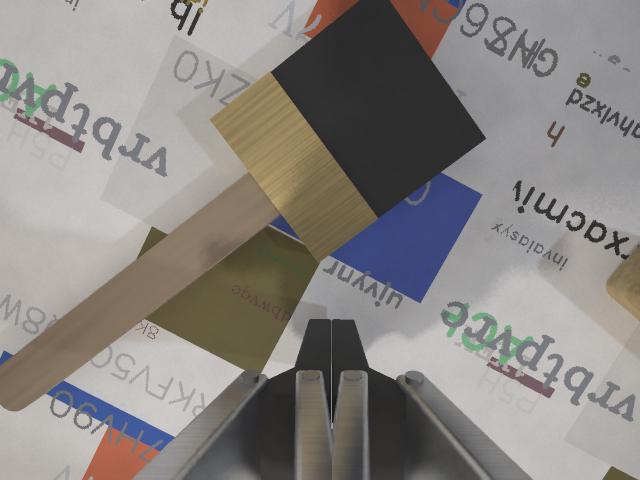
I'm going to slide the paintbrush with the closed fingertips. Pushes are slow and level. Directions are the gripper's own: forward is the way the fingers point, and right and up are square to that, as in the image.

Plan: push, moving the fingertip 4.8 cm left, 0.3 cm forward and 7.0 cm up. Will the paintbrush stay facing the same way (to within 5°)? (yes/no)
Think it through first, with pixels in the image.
The push goes from (331, 349) to (197, 158).
In the image, it goes mostly up.
The center of mass is at (264, 195).
The push's line passes left of the center of mass.
Pushing up, left of the center of mass, turns it clockwise.
Answer: no
